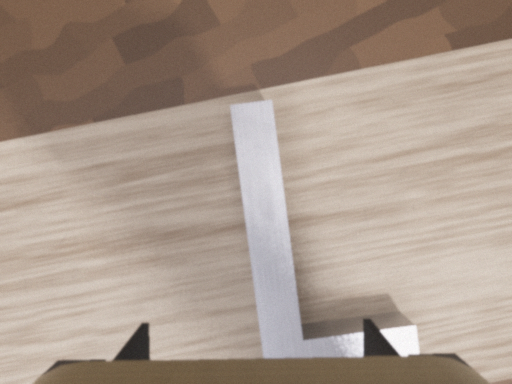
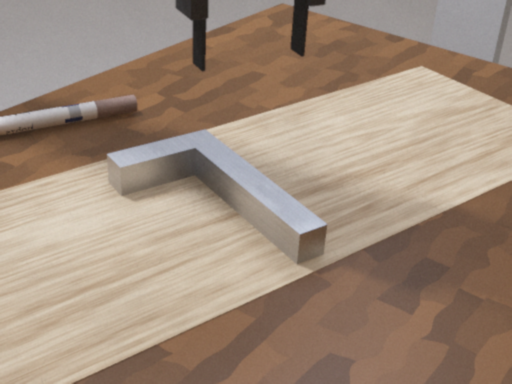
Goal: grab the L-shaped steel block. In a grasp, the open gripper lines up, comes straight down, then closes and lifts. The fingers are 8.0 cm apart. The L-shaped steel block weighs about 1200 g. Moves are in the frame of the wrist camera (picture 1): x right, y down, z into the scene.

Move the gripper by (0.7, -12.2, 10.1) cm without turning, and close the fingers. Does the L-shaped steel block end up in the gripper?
No.

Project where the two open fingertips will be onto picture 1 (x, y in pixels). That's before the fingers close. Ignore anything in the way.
(204, 88) and (331, 87)
